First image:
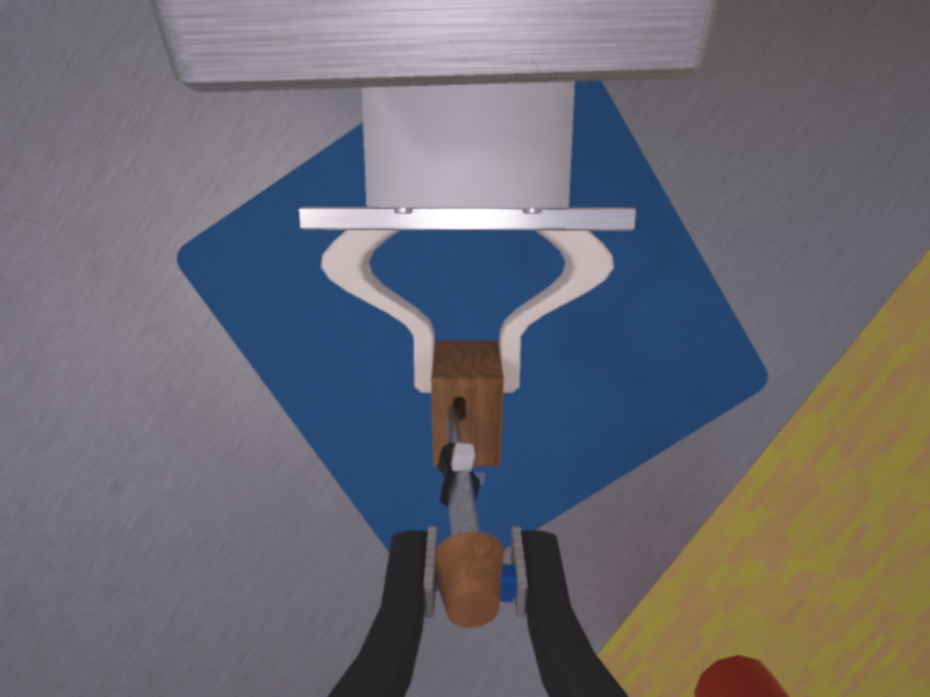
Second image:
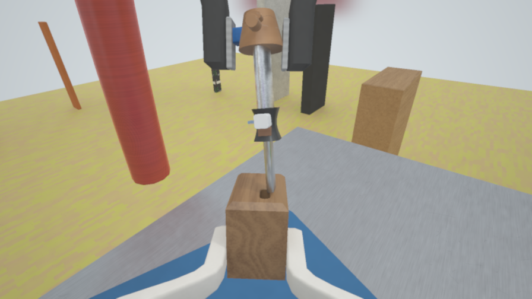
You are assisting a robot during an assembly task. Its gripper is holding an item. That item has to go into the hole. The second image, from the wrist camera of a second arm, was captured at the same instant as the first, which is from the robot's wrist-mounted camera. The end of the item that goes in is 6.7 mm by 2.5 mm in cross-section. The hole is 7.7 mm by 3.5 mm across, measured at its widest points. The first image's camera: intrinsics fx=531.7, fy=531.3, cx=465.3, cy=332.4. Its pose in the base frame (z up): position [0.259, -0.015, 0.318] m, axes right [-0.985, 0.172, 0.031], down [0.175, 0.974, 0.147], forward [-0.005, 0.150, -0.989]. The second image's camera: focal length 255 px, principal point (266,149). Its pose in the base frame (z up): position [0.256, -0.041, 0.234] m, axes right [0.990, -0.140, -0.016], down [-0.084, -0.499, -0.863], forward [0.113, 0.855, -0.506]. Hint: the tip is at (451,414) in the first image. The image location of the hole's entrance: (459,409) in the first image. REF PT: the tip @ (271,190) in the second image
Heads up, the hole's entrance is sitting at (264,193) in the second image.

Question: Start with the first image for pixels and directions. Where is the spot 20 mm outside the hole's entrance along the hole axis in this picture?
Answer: (458,452)
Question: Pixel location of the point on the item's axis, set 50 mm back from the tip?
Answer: (469,574)
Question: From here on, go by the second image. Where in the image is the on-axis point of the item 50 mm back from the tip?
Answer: (261,38)
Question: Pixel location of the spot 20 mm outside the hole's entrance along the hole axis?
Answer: (266,136)
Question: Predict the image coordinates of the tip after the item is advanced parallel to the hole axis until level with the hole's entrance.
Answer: (271,192)
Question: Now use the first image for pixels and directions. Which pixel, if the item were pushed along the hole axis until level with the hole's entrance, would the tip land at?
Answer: (451,412)
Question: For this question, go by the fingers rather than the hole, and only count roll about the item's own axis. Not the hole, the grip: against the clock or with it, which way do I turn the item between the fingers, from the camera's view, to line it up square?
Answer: against
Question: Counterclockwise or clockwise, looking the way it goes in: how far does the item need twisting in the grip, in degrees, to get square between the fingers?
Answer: counterclockwise, 10 degrees
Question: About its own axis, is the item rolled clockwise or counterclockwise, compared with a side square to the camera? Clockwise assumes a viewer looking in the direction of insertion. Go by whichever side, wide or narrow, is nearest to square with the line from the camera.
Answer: Clockwise
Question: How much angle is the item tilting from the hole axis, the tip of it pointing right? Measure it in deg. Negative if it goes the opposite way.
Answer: -6
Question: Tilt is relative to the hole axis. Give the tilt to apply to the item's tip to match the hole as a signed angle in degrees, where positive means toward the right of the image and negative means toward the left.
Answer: +6°
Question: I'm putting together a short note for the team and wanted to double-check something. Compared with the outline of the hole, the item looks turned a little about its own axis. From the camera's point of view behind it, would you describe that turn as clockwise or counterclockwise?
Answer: Clockwise
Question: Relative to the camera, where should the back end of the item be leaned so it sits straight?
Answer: Toward the camera
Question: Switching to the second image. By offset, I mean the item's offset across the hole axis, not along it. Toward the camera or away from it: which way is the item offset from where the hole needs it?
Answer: Away
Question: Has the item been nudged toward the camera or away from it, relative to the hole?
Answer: Away from it
